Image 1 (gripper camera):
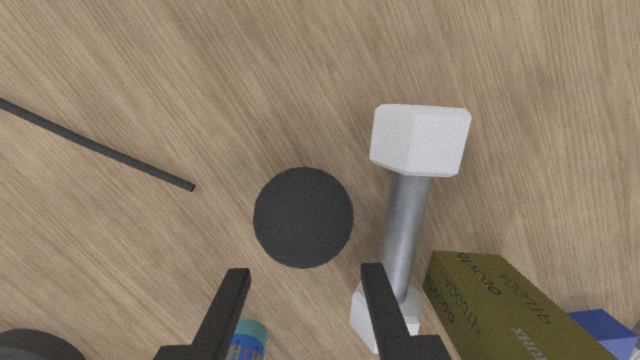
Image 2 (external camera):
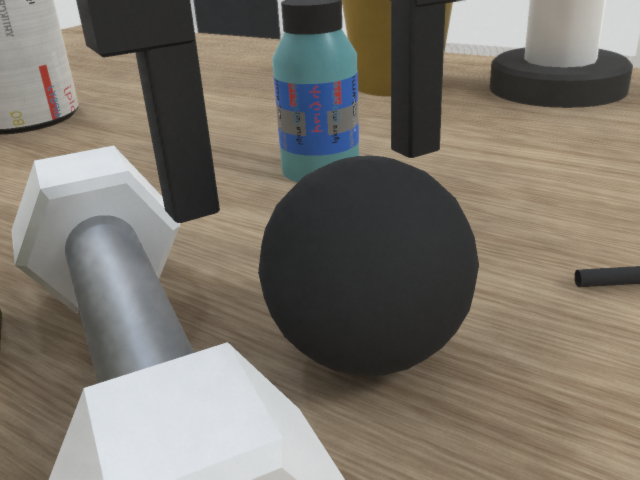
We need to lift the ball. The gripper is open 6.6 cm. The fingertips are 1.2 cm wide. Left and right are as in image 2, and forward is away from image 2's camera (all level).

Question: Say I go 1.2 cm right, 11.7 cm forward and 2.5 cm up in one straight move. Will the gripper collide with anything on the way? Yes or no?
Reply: No
